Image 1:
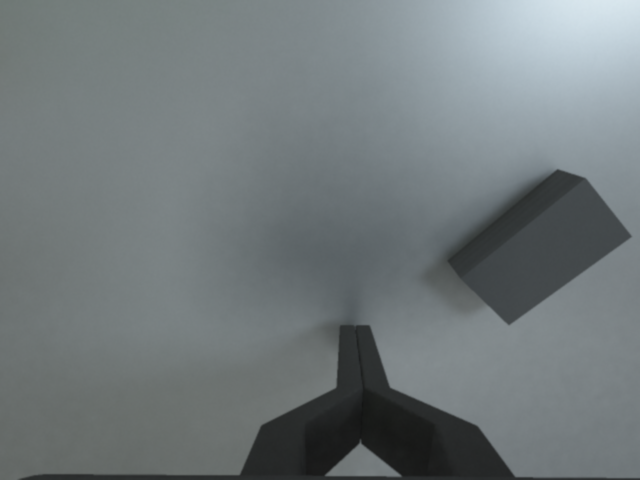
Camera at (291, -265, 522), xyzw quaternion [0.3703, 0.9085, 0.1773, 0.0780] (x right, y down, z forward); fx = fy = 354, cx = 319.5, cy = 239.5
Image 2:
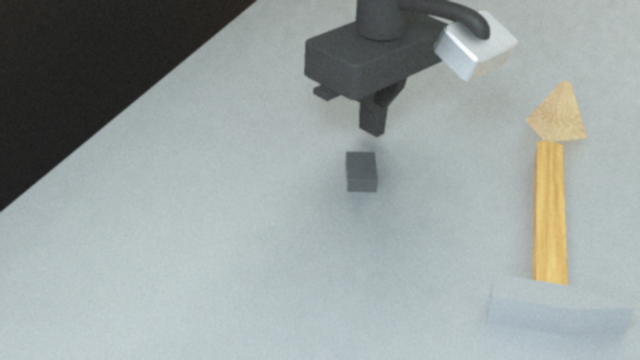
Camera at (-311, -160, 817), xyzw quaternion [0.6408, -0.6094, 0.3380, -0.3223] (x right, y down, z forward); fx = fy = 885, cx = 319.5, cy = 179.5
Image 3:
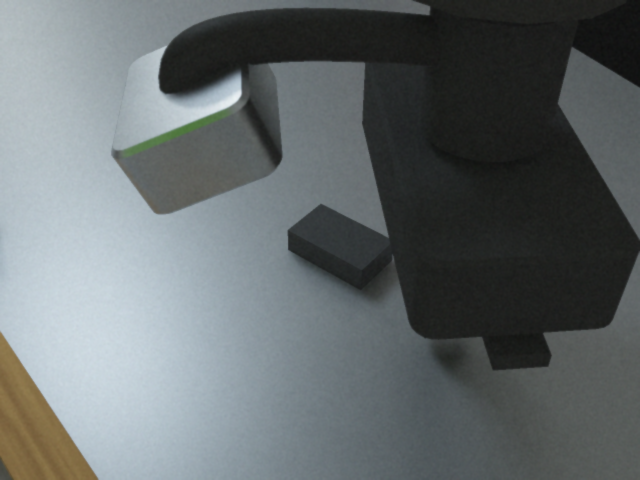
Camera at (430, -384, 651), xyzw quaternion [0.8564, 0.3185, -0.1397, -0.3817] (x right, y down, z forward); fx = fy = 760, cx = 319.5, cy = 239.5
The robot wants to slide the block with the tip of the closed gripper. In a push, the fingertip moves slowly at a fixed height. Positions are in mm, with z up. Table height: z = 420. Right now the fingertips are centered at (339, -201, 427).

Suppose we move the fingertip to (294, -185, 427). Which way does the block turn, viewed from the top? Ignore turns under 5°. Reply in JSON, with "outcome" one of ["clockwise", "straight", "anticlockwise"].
{"outcome": "anticlockwise"}
